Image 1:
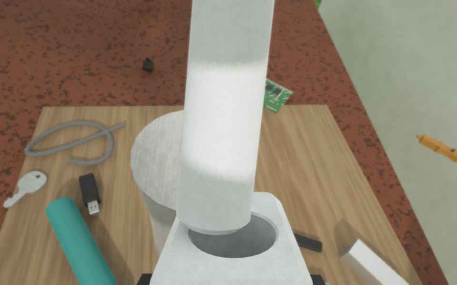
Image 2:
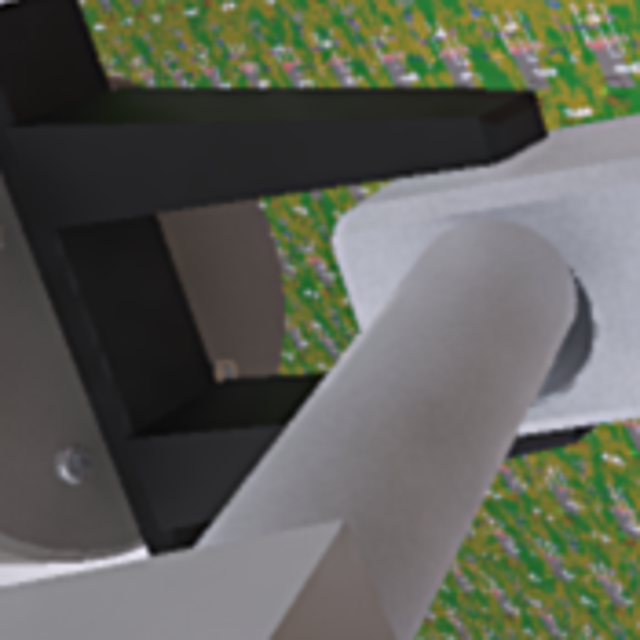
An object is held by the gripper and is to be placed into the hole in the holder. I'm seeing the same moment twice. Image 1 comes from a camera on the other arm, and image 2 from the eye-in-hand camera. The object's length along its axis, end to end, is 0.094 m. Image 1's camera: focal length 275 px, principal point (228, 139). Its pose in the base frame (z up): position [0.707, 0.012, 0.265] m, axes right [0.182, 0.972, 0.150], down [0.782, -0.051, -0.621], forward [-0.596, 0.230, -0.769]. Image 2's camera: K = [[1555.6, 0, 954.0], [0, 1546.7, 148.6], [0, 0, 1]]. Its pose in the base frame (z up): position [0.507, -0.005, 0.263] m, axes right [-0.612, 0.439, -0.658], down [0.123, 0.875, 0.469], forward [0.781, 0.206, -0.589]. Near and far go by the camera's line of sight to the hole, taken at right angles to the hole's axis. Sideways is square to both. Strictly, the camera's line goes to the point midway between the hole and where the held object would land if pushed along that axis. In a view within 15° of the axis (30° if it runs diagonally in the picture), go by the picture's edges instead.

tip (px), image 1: (212, 221)
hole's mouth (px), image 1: (233, 229)
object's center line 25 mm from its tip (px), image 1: (222, 122)
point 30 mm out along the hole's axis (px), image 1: (233, 107)
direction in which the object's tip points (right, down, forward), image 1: [-0.10, 0.99, 0.12]
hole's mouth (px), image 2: (506, 322)
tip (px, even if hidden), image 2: (500, 284)
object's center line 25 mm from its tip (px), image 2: (432, 393)
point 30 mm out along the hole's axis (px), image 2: (387, 440)
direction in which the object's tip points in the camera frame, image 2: [0.00, -0.35, 0.93]
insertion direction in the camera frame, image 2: [0.12, -0.28, 0.95]
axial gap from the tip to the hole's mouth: 1.4 mm
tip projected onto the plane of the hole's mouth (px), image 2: (505, 280)
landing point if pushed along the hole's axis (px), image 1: (212, 226)
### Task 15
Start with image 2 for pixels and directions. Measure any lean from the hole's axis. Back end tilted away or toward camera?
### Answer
toward
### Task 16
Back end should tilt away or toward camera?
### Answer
away
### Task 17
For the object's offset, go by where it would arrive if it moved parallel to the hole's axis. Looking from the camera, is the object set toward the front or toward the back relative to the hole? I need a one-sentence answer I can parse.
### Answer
It is set toward the front.
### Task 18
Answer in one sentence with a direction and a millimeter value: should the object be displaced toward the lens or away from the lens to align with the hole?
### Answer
It should be displaced 4.0 mm away from the lens.
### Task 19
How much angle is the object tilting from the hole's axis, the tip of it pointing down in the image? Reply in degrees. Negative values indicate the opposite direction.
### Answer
-8
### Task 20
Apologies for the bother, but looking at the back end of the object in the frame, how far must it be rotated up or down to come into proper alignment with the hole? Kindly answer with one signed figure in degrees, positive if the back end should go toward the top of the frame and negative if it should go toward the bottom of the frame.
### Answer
+8°
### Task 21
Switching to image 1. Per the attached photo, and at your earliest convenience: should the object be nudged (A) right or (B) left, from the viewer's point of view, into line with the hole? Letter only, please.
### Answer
A
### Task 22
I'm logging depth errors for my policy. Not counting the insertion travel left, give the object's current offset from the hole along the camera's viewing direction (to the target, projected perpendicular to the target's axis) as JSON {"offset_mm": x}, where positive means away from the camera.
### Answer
{"offset_mm": 1.6}
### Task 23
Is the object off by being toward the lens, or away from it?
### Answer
Away from the lens, 1.6 mm.
